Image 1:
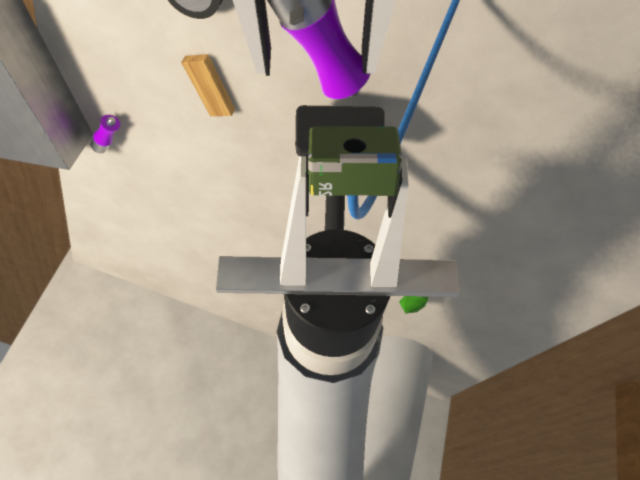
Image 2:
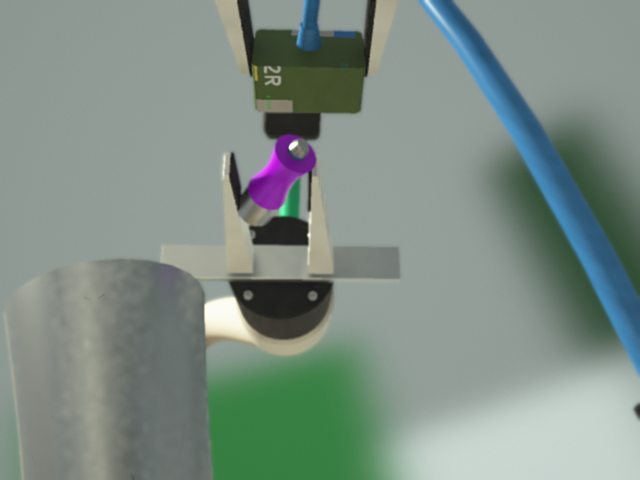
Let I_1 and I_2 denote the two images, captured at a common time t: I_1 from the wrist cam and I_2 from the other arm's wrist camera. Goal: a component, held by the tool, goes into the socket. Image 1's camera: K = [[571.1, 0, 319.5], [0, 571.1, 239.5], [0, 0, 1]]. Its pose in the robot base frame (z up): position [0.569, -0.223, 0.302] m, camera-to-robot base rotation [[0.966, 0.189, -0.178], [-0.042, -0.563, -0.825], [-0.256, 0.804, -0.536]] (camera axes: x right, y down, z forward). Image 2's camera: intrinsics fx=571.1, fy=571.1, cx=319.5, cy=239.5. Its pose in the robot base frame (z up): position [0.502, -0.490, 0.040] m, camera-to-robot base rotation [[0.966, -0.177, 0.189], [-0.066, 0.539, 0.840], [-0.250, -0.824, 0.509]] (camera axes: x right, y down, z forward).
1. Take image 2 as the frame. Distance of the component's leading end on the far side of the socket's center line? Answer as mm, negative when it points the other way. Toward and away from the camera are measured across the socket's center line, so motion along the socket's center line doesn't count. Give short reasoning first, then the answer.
Tip at [303, 143], socket at [308, 91]
Gap along the axis ≈ 23.5 mm
Pushed straight in, it lands at [303, 84]
Its miss has a component of 6.6 px further from the camera
Scale that way ≈ 1.88 px/mm
Offset = 6.6 / 1.88 = 3.5 mm
=> 3.5

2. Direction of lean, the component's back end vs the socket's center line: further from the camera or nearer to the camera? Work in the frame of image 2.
Further

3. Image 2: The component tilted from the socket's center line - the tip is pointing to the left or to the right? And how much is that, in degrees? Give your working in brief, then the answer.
Tip at [303, 143]
30 mm back along its center line: [269, 188]
If it were straight, that would be at [302, 204]
The difference has a component of 33.0 px to the left
At about 2.61 px/mm, that's 33.0 / 2.61 = 12.6 mm
Its back end leans asin(12.6 / 30) = 25° that way, so its tip points to the right
=> 25° right
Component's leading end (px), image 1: [353, 91]
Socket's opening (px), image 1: [354, 145]
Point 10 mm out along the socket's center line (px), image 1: [356, 121]
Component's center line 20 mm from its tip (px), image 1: [326, 43]
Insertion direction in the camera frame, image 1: [0.00, 0.67, 0.74]
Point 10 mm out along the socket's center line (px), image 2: [307, 117]
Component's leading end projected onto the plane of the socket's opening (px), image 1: [350, 152]
